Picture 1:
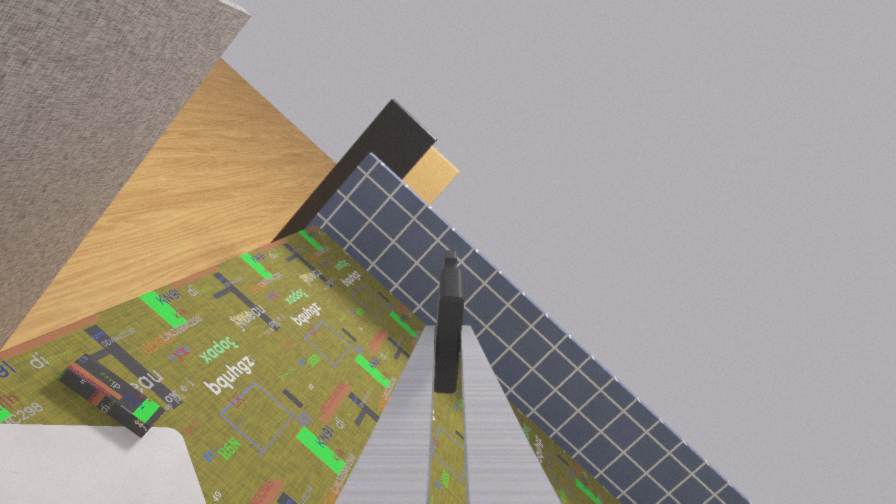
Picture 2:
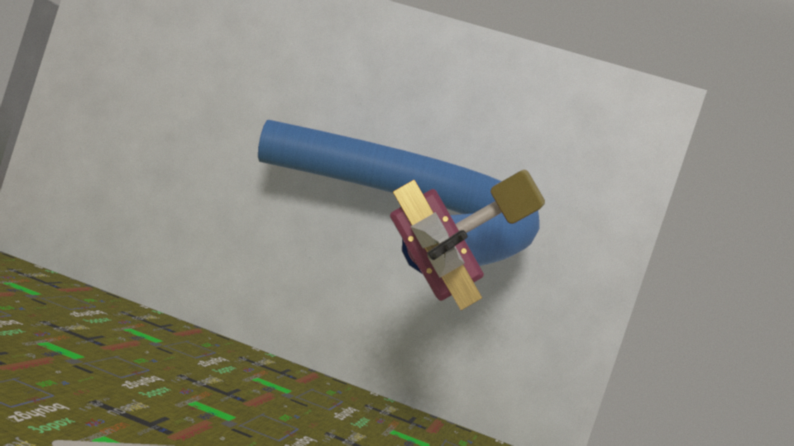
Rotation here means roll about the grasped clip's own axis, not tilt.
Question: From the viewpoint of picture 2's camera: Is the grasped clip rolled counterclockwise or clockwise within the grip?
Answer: counterclockwise

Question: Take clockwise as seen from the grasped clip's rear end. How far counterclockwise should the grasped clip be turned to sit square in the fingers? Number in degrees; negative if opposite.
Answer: 4

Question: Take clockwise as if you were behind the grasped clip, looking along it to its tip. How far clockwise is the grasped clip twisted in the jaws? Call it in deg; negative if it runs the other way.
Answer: 4

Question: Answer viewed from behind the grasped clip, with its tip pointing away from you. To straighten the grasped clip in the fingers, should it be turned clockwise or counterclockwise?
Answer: counterclockwise
